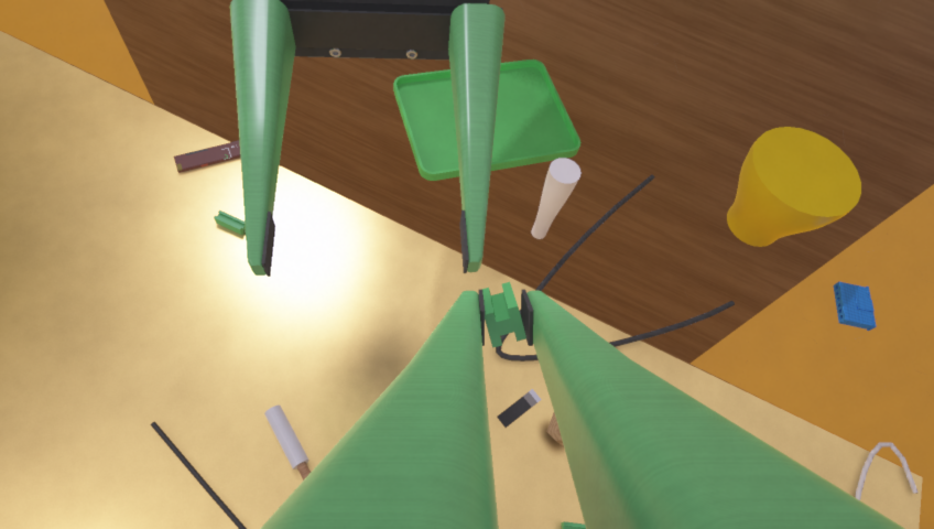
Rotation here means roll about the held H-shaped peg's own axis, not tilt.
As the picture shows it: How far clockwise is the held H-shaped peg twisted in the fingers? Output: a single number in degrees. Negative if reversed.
-15
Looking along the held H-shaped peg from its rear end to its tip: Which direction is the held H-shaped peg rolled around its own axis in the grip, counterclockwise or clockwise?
counterclockwise
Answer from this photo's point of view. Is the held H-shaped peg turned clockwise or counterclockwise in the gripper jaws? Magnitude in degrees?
15° counterclockwise
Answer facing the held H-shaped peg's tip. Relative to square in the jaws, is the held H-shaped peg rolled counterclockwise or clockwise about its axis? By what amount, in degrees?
15° clockwise
